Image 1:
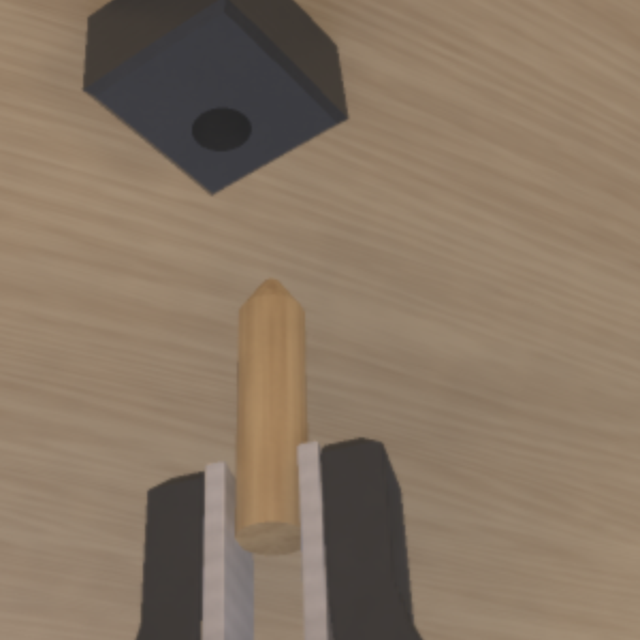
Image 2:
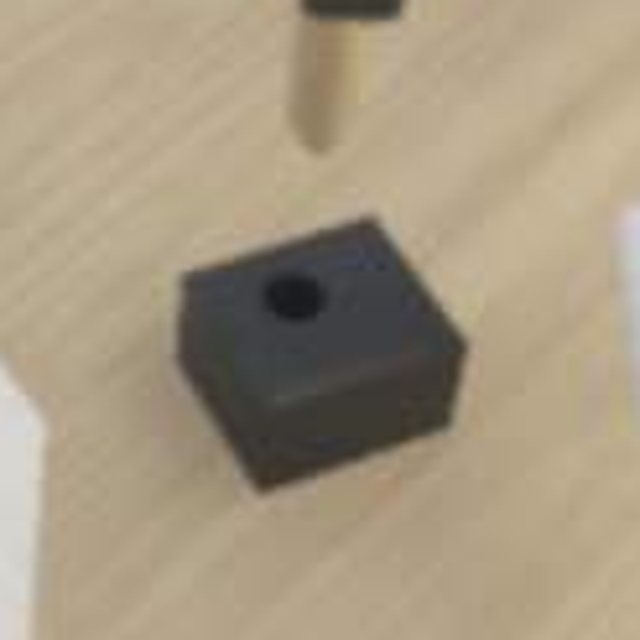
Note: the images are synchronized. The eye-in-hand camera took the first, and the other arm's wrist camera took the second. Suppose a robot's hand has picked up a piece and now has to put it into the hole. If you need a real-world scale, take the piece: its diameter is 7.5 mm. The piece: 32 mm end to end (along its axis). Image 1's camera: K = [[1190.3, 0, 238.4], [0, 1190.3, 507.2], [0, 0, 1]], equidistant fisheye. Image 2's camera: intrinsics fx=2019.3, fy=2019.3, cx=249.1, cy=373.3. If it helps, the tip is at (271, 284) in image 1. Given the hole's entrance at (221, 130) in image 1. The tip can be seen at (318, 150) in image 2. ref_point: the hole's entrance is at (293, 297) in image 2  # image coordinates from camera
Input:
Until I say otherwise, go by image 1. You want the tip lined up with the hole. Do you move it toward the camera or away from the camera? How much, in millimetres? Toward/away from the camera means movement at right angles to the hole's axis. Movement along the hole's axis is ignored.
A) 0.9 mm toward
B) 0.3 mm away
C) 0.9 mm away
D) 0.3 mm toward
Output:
C

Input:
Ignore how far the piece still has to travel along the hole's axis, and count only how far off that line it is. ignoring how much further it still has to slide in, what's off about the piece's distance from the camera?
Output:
it's too close

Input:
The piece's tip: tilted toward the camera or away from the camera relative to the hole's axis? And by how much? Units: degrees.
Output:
toward, 1°

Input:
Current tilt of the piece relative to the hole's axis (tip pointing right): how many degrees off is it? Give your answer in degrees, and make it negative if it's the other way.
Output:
3

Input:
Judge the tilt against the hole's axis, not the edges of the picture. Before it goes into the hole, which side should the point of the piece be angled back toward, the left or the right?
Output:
It should be angled back toward the left.

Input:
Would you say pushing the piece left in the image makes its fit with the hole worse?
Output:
No

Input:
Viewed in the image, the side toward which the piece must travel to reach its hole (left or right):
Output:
Left
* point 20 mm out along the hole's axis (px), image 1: (227, 243)
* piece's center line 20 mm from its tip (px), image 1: (272, 433)
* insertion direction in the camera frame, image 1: [-0.04, -0.87, 0.49]
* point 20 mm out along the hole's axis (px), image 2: (308, 170)
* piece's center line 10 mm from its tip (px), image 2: (326, 72)
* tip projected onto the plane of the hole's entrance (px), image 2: (295, 328)
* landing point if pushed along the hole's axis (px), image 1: (258, 122)
